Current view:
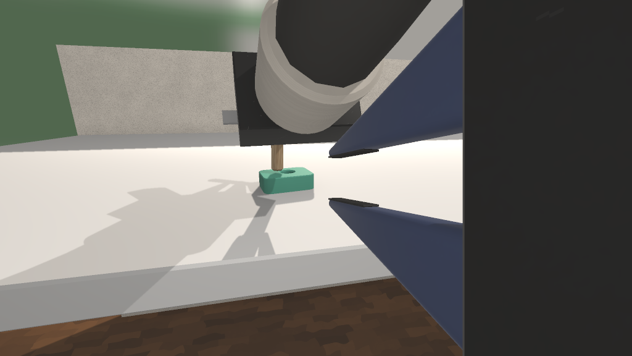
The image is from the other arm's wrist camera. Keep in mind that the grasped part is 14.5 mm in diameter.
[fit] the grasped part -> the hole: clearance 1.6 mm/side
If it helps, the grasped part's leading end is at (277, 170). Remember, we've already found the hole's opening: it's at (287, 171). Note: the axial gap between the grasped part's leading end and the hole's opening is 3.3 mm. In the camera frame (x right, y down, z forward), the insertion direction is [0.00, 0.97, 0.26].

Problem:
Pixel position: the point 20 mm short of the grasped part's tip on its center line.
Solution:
(277, 154)
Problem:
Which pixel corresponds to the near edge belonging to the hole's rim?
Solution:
(287, 173)
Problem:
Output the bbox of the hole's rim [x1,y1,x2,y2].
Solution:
[280, 170, 294, 173]
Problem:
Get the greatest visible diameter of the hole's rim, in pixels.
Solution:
14
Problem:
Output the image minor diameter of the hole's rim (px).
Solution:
3
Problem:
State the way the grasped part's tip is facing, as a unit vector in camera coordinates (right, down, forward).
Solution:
[-0.03, 0.97, 0.25]
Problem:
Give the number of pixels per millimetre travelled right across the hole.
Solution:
0.8
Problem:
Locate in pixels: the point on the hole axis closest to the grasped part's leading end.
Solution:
(287, 169)
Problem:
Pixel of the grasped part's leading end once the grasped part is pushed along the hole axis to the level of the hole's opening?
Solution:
(277, 172)
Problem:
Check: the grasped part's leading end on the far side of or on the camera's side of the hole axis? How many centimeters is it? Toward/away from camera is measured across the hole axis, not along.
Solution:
Unclear from this view: somewhere between 2.0 cm to the camera's side and 0.2 cm to the far side. A closer look or another angle would help.
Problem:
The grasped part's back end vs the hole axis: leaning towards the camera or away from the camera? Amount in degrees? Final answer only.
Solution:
0°
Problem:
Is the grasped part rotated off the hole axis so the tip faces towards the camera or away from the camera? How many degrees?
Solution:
0°
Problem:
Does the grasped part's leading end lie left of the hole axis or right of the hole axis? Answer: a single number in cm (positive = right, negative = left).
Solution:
-1.3
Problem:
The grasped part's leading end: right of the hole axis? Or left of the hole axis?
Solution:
left
